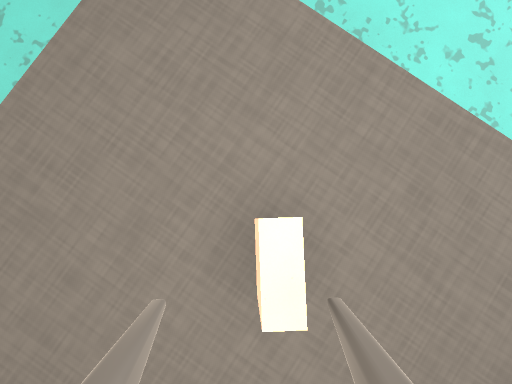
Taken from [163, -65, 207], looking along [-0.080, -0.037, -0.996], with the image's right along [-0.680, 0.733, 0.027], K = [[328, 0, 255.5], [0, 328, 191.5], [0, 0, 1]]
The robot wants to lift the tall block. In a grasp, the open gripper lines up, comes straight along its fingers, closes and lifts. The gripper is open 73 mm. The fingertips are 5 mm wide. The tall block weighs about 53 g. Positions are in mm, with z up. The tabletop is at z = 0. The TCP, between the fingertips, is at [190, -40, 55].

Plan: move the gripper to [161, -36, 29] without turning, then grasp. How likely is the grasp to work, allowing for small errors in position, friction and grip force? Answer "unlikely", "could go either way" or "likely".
likely

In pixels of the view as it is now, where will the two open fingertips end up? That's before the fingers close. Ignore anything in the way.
[221, 254] and [357, 253]

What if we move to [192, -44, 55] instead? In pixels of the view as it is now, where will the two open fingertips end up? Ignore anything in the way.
[156, 301] and [318, 299]

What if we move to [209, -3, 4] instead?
[210, 347] and [332, 346]

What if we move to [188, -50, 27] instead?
[168, 273] and [303, 272]

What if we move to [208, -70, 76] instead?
[63, 298] and [253, 296]
